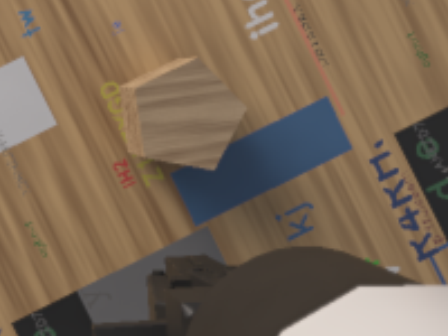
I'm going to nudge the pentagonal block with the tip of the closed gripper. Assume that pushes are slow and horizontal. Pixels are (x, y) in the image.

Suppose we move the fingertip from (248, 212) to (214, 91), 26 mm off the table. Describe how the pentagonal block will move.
It slides, and turns counterclockwise by about 30° (seen from above).
